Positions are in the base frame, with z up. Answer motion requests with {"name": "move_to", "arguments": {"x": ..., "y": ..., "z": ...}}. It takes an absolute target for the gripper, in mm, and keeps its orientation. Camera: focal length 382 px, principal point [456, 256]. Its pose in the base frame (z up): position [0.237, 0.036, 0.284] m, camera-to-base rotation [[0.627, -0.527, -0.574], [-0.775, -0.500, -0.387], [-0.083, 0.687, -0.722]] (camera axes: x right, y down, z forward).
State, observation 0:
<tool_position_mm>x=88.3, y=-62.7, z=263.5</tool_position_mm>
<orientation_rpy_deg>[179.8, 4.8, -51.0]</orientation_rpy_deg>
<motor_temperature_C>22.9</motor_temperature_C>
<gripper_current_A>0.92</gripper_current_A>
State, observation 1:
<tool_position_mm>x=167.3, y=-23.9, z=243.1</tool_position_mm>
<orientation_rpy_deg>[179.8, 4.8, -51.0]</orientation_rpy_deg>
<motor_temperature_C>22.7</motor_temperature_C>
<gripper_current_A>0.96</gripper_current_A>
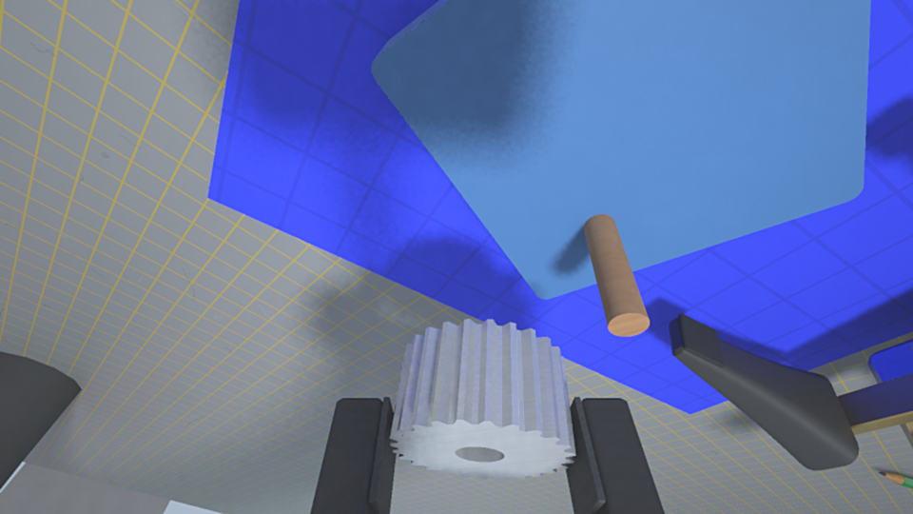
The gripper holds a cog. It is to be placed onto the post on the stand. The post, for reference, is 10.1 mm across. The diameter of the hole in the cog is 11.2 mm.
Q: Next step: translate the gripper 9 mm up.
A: {"name": "move_to", "arguments": {"x": 167.3, "y": -23.9, "z": 252.1}}
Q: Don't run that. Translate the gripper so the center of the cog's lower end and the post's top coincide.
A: {"name": "move_to", "arguments": {"x": 198.7, "y": -45.6, "z": 235.5}}
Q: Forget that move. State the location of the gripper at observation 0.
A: x=88.3, y=-62.7, z=263.5
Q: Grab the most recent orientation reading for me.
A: [179.8, 4.8, -51.0]
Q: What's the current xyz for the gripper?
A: x=167.3, y=-23.9, z=243.1
